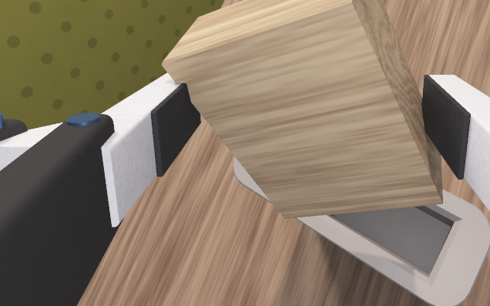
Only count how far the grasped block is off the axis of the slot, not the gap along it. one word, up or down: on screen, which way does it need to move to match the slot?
down
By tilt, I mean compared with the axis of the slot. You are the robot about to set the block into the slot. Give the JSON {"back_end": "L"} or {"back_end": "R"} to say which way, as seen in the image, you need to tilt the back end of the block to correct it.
{"back_end": "R"}
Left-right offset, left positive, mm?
0.8 mm
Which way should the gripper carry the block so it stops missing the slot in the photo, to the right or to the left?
It should carry it to the right.
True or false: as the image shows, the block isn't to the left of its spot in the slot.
False
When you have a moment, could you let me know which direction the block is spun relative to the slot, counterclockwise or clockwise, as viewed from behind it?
Counterclockwise
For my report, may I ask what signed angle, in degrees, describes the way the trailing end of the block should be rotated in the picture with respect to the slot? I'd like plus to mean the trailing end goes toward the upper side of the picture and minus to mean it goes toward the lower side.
-30°
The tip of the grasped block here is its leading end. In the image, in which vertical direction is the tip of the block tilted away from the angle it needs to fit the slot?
Down
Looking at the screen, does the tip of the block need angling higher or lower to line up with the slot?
Higher
